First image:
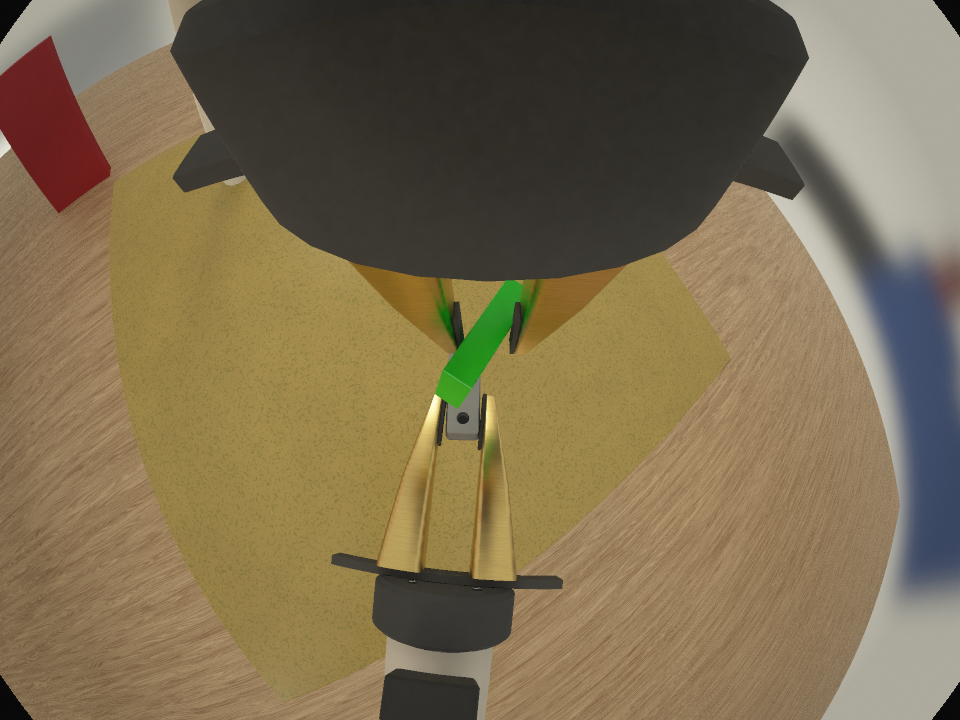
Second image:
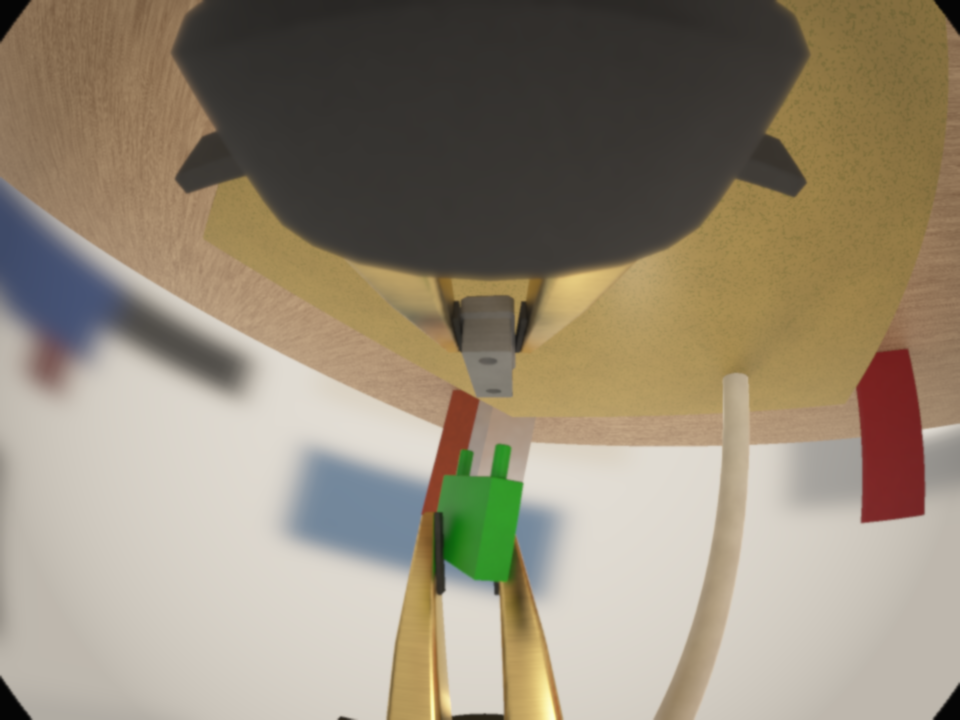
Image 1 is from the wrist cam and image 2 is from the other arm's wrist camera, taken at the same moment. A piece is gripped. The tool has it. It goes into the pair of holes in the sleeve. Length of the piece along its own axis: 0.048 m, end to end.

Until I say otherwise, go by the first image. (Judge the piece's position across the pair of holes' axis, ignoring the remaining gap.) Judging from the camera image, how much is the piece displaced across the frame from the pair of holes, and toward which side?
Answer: 2.6 mm toward the right
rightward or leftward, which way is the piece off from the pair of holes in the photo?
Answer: rightward
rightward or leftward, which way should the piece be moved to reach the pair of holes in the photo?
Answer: leftward
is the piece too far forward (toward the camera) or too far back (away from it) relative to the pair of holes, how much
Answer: too far back, 3.7 mm
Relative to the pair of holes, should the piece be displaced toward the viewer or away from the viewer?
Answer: Toward the viewer
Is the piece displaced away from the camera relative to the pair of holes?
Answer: Yes
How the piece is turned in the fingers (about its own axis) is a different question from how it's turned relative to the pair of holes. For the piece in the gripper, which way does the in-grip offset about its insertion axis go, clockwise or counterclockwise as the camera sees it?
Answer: clockwise
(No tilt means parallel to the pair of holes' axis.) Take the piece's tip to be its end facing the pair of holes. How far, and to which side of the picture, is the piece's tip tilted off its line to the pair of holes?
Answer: 8° to the left
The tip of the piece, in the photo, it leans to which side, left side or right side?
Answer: left
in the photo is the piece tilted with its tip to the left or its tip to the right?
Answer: left
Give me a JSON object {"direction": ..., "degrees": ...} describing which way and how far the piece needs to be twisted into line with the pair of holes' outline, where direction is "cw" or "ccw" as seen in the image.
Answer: {"direction": "ccw", "degrees": 30}
